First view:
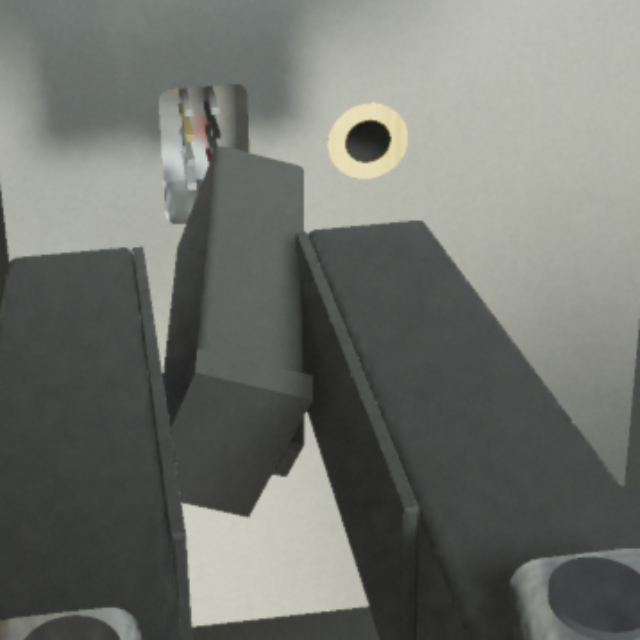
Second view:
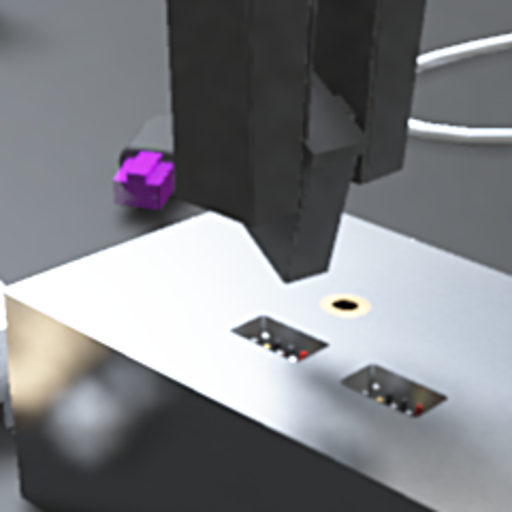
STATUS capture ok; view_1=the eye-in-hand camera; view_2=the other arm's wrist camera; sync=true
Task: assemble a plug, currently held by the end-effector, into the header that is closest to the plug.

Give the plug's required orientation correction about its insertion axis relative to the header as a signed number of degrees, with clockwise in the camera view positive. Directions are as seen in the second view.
-18°
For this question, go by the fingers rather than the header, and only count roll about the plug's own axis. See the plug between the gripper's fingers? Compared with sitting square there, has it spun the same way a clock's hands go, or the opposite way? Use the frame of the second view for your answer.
It has spun the same way as a clock's hands, by 16°.
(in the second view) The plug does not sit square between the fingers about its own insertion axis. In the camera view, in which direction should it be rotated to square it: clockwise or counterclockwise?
Counterclockwise
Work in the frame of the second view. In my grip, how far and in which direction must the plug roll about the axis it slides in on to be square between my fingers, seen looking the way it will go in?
16° counterclockwise
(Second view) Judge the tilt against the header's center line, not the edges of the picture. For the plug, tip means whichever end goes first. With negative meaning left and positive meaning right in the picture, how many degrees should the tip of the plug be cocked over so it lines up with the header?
6°
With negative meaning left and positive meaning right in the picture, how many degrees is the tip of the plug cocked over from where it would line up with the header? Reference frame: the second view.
-6°
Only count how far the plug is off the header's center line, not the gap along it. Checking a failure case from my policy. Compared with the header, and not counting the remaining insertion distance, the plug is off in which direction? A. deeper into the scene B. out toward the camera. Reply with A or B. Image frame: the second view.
A
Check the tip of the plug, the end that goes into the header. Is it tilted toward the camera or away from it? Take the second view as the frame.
Away from it
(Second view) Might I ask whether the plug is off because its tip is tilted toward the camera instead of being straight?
No
